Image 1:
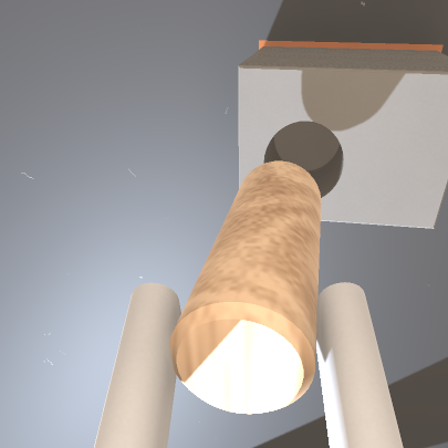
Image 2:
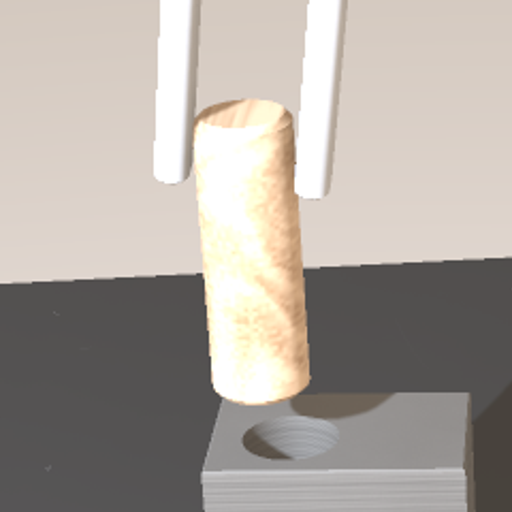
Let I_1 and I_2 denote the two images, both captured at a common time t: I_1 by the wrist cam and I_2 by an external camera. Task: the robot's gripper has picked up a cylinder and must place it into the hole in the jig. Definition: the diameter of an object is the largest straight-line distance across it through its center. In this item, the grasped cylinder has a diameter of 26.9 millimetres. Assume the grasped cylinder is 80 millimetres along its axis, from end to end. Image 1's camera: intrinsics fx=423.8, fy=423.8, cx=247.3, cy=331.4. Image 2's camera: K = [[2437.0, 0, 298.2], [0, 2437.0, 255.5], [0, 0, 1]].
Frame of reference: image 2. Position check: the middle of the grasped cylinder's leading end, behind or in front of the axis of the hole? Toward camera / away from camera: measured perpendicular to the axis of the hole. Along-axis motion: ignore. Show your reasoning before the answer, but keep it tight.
Image 2: tip at [261, 387], hole at [290, 437]
Image 1: tip at [279, 201], hole at [303, 164]
Let g be the gap along the axis, d the offset away from image 2's camera, and s the offset to the right in image 2
s ≈ -7.1 mm
In image 2 it looks 14.4 mm out along the axis: 0.89 g + 0.45 d = 14.4
In image 1 it looks 12.1 mm out along the axis: 0.29 g - 0.94 d - 0.19 s = 12.1
Solving: g = 19.0 mm, d = -5.6 mm
Answer: in front
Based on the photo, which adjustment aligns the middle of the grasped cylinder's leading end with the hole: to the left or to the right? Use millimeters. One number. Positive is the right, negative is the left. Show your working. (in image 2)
Tip at [261, 387], hole at [290, 437]
Gap along the axis ≈ 19.0 mm
Pushed straight in, it lands at [266, 448]
Its miss has a component of 25.2 px to the left
Scale that way ≈ 3.56 px/mm
Offset = 25.2 / 3.56 = 7.1 mm
Answer: 7.1
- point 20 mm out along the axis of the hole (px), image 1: [300, 183]
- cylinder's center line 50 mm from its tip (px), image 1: [260, 282]
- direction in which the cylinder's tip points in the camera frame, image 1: [0.15, -0.61, 0.78]
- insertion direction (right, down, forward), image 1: [0.15, -0.61, 0.78]
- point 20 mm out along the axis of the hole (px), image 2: [286, 373]
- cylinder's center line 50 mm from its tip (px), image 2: [249, 219]
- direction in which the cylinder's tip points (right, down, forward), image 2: [0.06, 0.92, 0.38]
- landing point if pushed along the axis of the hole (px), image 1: [284, 182]
